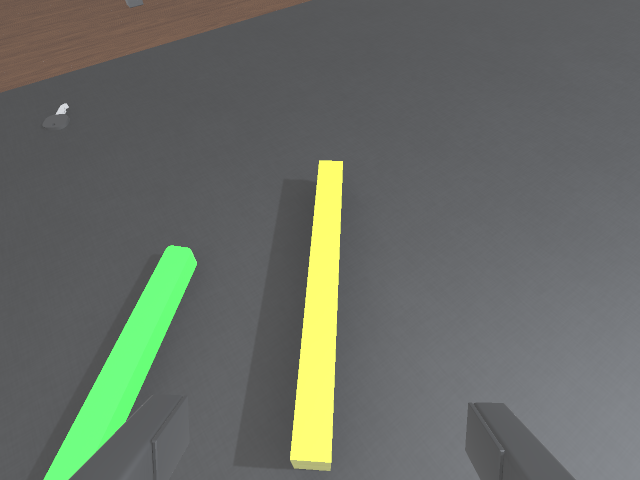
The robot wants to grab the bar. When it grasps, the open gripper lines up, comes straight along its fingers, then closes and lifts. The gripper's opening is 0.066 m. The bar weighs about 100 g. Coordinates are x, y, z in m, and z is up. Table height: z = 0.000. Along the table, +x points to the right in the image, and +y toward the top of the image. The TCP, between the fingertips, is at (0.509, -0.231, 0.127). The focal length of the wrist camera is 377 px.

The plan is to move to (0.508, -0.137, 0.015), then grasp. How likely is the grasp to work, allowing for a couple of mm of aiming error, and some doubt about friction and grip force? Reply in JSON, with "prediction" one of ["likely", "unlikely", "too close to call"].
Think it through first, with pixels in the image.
Open fingertips: (270, 298) and (376, 300)
Their height above the table: 0.015 m
Way in: clear.
The fingers overlap it by 0.027 m from their tips.
Width at the pads: 0.018 m
Once gripped, the pads press on it head-on.
Weight: about 100 g
Center of mass: (323, 283)
The pads can hold that.
Answer: {"prediction": "likely"}
